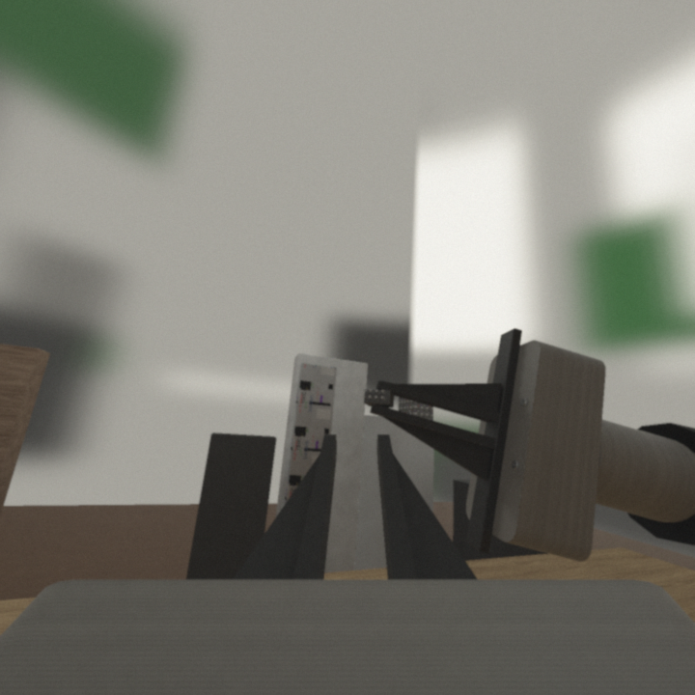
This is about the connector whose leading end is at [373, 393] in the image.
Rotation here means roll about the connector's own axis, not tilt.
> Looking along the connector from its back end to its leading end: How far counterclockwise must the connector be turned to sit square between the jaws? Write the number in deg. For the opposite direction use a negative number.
+9
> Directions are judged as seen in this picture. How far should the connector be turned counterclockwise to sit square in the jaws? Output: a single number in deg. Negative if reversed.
-9
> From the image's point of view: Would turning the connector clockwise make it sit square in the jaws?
yes
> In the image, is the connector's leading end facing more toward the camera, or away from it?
toward
